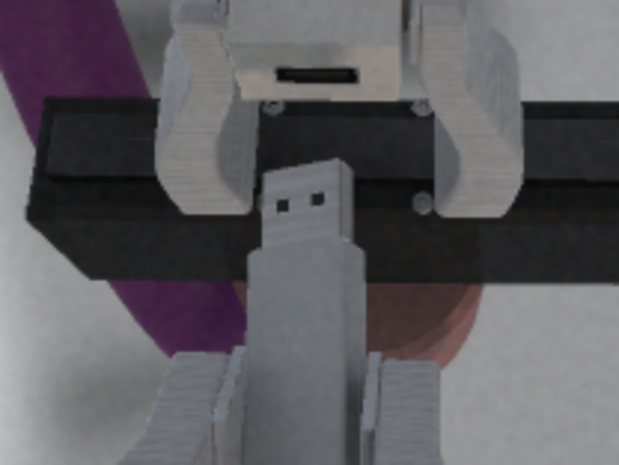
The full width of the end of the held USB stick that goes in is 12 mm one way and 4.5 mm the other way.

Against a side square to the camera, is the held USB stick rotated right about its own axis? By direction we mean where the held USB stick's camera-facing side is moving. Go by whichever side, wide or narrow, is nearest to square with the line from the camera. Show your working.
Across its leading end, its midline runs from [270, 177] to [346, 162]
Square to the camera, that would run from [265, 170] to [350, 170]
So it's rolled about 27° left
Answer: No
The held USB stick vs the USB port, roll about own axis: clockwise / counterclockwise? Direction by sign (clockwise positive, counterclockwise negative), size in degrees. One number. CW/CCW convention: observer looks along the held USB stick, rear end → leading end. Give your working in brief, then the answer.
Across its leading end, its midline runs from [270, 177] to [346, 162]
Matched to the USB port, that would run from [265, 171] to [350, 169]
So it's rolled about 22° counterclockwise
Answer: -22
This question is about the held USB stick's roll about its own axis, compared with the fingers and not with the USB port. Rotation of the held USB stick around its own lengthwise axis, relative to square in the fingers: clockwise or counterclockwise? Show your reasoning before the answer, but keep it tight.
Across its leading end, its midline runs from [270, 177] to [346, 162]
Square in the fingers, that would run from [265, 171] to [350, 169]
So it's rolled about 22° counterclockwise
Answer: Counterclockwise
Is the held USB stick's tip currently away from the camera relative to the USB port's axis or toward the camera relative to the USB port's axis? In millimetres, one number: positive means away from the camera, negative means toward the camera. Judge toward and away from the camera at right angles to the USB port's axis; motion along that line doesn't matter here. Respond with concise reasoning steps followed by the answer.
Leading end at [307, 170], USB port at [316, 75]
Gap along the axis ≈ 17.6 mm
Pushed straight in, it lands at [314, 61]
Its miss has a component of 13.2 px toward the camera
Scale that way ≈ 3.19 px/mm
Offset = 13.2 / 3.19 = 4.1 mm
Answer: -4.1
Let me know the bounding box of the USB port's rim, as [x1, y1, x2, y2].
[274, 67, 357, 82]
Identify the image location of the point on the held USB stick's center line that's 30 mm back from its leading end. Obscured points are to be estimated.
[305, 383]
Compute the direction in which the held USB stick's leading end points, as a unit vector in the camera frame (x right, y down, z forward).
[-0.03, -0.90, 0.44]
